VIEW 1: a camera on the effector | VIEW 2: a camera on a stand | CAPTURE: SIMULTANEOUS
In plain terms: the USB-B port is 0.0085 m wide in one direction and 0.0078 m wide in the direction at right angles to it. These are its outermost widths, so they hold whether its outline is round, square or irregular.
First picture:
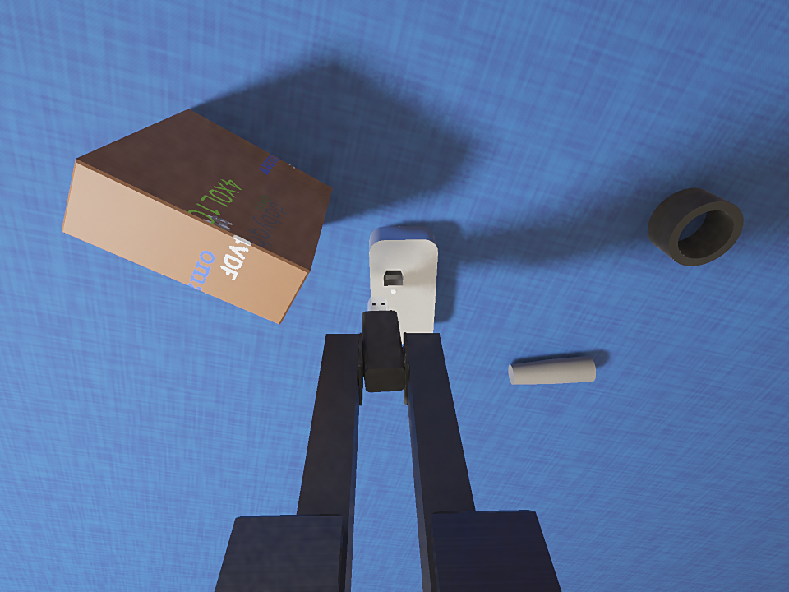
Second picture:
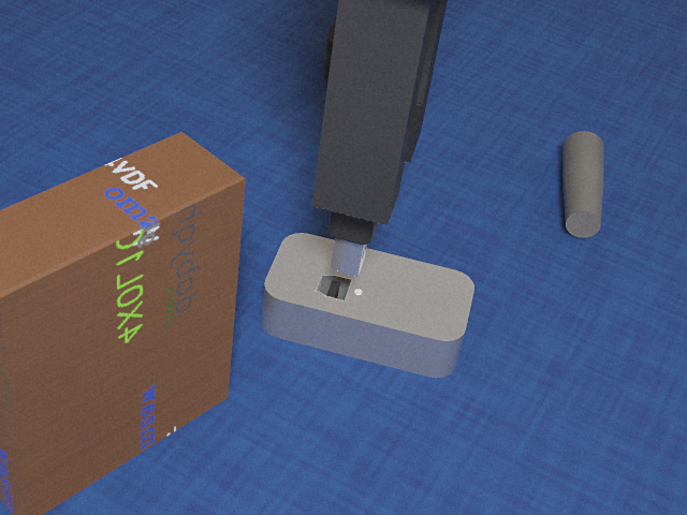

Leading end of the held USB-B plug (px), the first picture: (377, 303)
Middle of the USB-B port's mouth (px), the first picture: (393, 277)
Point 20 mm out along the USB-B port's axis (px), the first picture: (395, 303)
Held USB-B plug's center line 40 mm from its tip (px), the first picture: (384, 372)
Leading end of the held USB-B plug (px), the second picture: (347, 264)
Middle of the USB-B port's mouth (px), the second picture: (333, 286)
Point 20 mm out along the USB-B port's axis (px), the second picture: (342, 228)
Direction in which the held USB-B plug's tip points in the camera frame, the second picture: [-0.13, 0.78, 0.62]
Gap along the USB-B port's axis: 14.5 mm
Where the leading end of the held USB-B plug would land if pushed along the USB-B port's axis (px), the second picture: (340, 306)
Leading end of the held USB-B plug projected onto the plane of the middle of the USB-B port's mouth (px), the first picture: (377, 285)

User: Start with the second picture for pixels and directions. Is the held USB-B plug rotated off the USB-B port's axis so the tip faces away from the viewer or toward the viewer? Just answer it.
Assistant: Toward

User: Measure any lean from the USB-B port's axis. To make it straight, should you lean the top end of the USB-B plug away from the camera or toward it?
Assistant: toward

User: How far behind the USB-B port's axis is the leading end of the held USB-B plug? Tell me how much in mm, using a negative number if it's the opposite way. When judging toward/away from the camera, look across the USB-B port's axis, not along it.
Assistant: -7.2
